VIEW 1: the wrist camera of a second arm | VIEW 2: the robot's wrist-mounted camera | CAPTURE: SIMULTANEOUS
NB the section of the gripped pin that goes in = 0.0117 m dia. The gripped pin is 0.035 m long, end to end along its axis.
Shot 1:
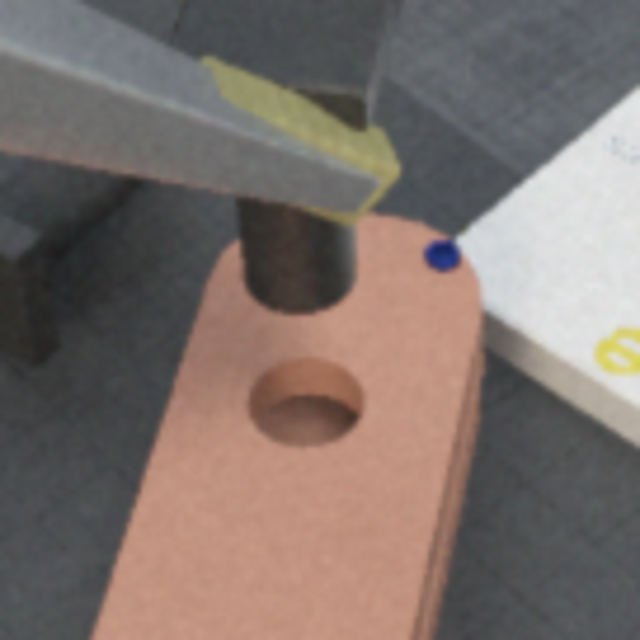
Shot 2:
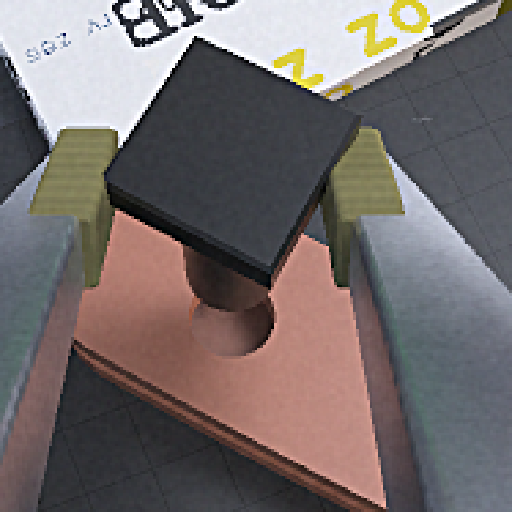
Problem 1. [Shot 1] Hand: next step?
It's lined up and straight, so push it straight in.
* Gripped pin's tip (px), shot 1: (300, 272)
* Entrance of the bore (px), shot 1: (306, 402)
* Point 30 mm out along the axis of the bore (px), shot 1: (292, 203)
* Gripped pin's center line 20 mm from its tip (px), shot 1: (290, 129)
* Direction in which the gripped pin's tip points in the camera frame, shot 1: [0.04, 0.73, 0.69]
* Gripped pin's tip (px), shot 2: (231, 267)
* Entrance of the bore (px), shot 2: (231, 316)
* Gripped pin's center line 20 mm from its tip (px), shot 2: (231, 206)
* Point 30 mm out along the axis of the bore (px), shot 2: (231, 241)
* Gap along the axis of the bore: 20.0 mm
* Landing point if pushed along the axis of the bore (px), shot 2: (231, 314)
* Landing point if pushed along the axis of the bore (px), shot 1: (309, 401)
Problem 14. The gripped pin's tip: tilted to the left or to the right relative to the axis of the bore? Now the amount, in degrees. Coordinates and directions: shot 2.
0.0°
